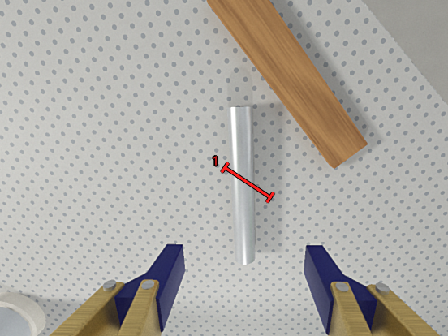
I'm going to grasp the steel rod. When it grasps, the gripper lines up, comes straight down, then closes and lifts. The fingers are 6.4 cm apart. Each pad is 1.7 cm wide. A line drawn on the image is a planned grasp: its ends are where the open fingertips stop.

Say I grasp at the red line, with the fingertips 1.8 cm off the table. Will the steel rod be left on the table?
Yes.
